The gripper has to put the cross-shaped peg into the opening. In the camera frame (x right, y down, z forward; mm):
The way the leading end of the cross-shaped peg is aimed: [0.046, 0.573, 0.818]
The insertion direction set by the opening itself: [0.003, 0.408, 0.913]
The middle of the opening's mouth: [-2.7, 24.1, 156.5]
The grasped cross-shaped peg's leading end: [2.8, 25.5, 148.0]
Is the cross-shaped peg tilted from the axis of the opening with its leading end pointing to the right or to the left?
right
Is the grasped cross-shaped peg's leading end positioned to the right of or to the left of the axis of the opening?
right
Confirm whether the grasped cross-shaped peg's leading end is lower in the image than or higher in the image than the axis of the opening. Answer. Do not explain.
lower
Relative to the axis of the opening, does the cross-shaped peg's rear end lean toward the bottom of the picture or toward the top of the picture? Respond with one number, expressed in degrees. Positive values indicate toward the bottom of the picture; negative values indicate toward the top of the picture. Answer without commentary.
-11
